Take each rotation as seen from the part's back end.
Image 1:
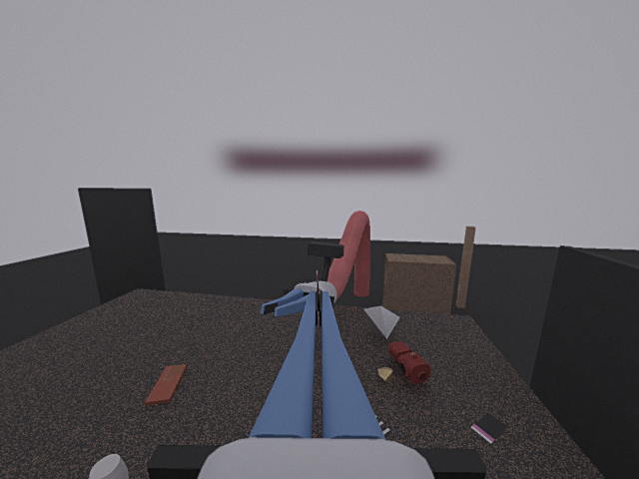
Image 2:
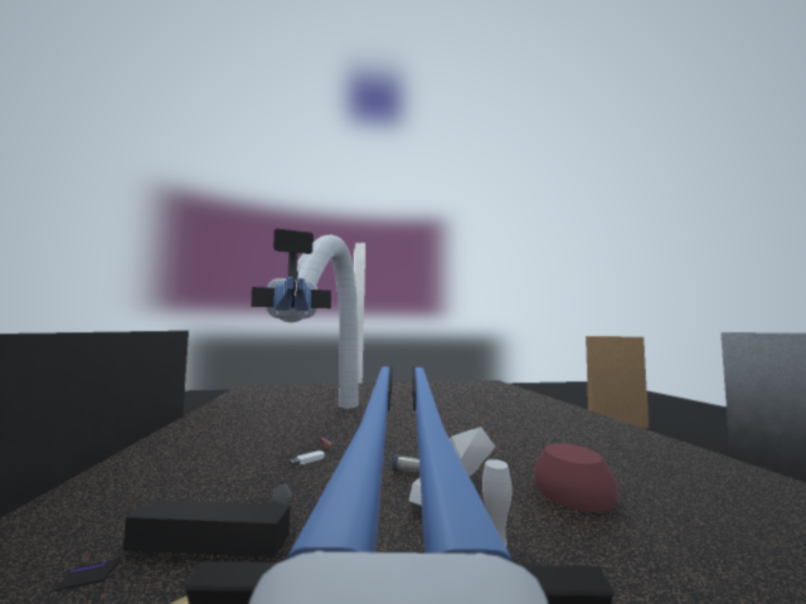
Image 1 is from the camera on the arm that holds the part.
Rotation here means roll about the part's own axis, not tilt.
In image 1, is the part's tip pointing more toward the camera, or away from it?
Away

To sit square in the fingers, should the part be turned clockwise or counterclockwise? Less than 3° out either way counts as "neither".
Clockwise
